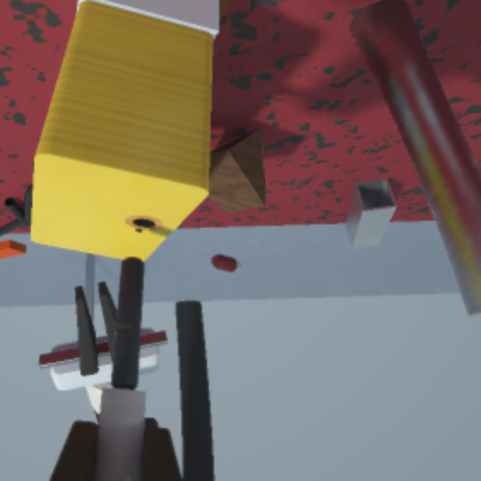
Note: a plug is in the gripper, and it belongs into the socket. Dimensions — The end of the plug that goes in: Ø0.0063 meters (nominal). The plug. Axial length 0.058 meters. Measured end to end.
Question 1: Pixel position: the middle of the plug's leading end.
[133, 259]

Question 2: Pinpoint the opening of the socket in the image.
[144, 222]

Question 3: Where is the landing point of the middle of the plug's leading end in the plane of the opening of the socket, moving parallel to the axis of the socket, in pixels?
[137, 223]

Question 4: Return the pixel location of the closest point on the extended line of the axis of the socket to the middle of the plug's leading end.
[139, 259]

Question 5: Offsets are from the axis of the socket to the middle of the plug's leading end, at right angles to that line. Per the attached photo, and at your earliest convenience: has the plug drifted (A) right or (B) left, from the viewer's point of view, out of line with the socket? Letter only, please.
B

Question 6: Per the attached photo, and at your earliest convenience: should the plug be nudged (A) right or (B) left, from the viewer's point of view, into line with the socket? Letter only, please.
A

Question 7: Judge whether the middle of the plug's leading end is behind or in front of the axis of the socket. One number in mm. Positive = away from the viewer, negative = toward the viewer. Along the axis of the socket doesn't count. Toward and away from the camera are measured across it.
0.7

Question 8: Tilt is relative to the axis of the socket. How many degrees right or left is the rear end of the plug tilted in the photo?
3.1° right.

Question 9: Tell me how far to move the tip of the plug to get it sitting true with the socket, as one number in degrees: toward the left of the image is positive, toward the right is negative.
-3.1°
